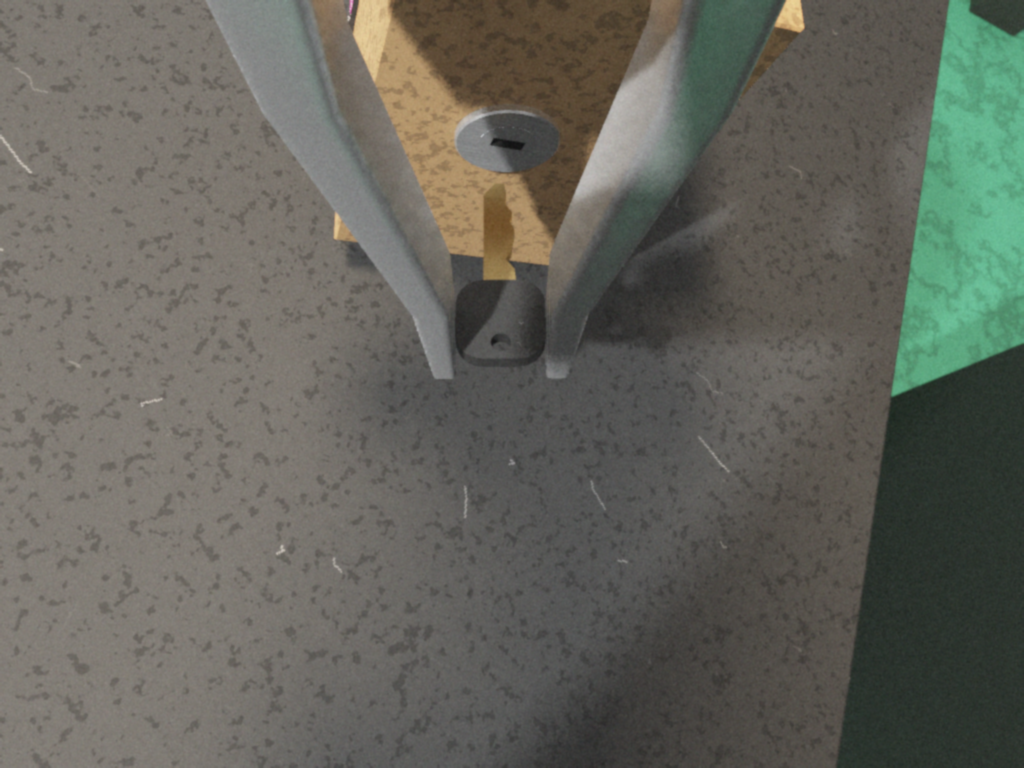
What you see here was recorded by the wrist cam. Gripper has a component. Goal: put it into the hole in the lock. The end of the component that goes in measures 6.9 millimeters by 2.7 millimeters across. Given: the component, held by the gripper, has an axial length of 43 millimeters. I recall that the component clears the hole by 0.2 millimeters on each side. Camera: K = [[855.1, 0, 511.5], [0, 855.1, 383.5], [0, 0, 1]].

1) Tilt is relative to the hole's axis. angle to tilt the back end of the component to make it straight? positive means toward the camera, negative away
-8°

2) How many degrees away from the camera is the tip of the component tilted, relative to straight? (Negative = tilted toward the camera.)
8°

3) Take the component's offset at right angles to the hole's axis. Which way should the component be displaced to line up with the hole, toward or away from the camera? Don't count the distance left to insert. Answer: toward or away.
toward

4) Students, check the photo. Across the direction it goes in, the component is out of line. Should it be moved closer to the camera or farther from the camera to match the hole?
Closer

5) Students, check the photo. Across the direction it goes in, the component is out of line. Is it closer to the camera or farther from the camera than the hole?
Farther

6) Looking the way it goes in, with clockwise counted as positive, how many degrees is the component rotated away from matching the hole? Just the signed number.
-17

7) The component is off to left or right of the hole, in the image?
Left
